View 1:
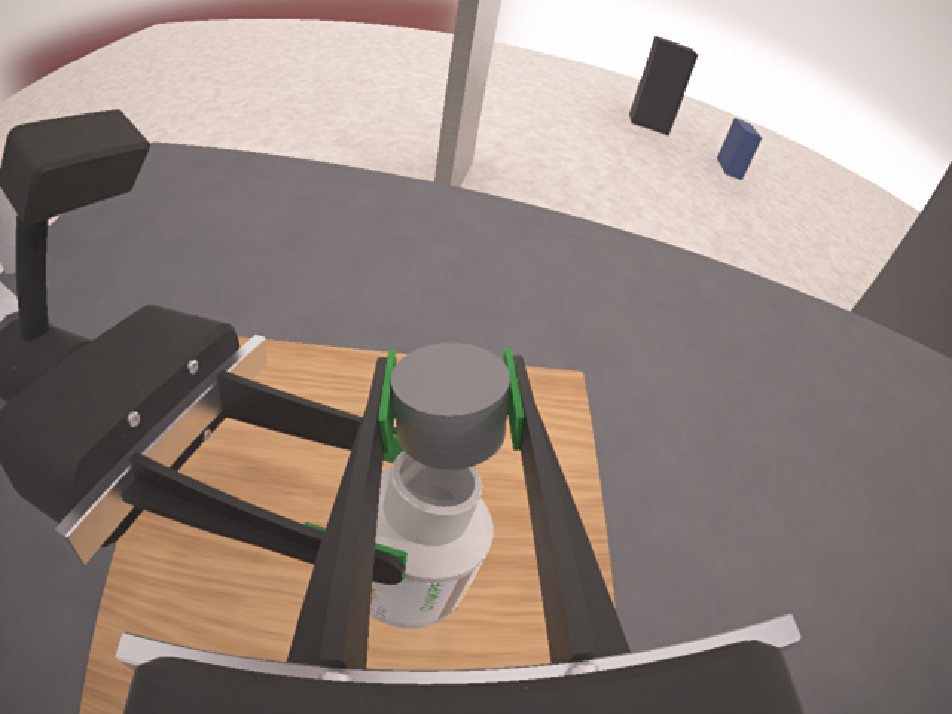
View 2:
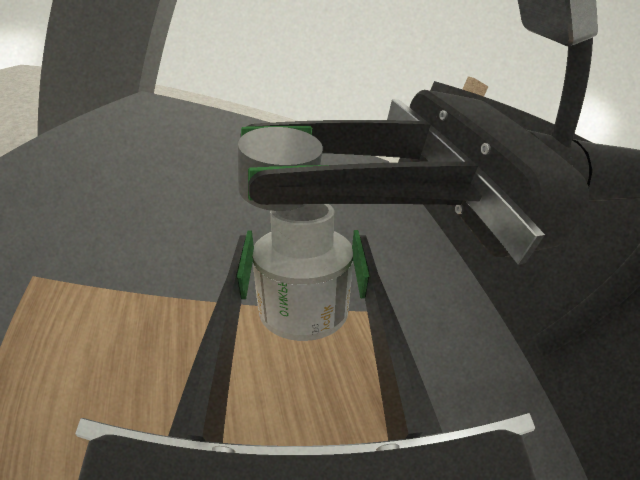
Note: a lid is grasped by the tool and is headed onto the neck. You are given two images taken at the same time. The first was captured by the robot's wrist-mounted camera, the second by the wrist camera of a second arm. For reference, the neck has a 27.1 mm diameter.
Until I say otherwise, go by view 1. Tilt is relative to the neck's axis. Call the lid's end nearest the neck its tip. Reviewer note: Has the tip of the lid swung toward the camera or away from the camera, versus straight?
The tip has swung 6° away from the camera.
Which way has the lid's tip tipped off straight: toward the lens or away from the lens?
Away from the lens, by 6°.
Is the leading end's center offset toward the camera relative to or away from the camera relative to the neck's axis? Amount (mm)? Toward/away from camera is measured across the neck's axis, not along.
10.1 mm away
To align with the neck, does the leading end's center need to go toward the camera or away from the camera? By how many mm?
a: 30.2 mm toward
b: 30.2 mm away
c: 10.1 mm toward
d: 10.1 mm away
c
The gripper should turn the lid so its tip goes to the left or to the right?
So the tip goes to the left.
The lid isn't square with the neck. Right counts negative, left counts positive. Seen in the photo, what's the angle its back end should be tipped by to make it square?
-14°
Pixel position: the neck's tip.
[437, 477]
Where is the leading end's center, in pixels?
[451, 429]
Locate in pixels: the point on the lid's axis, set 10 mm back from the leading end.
[450, 403]
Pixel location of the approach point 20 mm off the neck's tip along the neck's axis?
[454, 425]
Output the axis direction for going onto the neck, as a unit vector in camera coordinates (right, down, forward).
[-0.27, 0.83, 0.50]
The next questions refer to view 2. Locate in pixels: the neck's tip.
[302, 209]
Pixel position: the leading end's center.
[277, 187]
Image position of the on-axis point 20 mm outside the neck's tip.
[302, 163]
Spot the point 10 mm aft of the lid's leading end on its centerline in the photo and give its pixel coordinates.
[278, 166]
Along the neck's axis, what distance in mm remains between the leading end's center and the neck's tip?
10.2 mm
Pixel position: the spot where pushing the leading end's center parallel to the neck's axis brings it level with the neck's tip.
[278, 210]
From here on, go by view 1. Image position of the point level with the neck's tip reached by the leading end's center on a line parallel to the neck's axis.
[443, 454]
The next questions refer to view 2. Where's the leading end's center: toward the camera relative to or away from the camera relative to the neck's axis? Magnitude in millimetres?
0.2 mm toward
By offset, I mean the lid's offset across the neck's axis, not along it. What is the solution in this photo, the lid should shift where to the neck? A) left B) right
B
